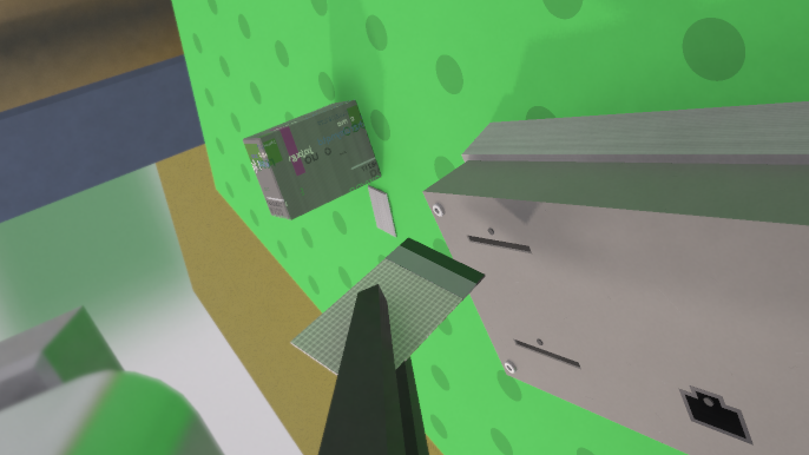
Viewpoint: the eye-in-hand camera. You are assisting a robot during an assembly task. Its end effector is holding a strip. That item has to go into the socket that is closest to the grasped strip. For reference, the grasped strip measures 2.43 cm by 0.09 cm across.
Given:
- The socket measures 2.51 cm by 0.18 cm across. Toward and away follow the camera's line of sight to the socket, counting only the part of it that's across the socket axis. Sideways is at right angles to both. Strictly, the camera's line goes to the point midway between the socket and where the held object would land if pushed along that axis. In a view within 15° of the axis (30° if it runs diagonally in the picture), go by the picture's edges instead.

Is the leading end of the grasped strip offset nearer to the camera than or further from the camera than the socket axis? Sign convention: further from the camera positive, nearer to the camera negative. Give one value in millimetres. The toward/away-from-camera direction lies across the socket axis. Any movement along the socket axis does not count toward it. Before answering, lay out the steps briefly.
Tip at [445, 256], socket at [497, 243]
Gap along the axis ≈ 14.1 mm
Pushed straight in, it lands at [482, 227]
Its miss has a component of 1.6 px further from the camera
Scale that way ≈ 1.84 px/mm
Offset = 1.6 / 1.84 = 0.9 mm
So: 0.9

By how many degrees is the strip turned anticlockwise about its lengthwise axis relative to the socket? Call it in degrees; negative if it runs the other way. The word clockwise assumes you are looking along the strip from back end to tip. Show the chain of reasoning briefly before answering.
Across its tip, its midline runs from [408, 238] to [484, 275]
Matched to the socket, that would run from [413, 255] to [480, 256]
So it's rolled about 27° clockwise
So: -27

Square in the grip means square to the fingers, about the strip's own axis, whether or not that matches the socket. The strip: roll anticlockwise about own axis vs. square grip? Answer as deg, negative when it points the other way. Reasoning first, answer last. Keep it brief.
Across its tip, its midline runs from [408, 238] to [484, 275]
Square in the fingers, that would run from [413, 255] to [480, 256]
So it's rolled about 27° clockwise
So: -27

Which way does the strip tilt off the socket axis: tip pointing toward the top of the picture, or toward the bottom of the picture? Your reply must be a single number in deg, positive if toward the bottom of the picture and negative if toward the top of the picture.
-6

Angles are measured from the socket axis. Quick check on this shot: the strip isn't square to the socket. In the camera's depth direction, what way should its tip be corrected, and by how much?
Toward the camera, 11°

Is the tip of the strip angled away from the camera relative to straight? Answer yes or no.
yes
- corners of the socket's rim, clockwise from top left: [467, 235], [528, 246], [531, 252], [469, 241]
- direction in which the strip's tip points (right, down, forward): [0.64, -0.46, 0.62]
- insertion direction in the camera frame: [0.76, -0.48, 0.44]
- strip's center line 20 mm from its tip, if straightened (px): [387, 300]
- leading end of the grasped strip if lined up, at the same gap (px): [459, 273]
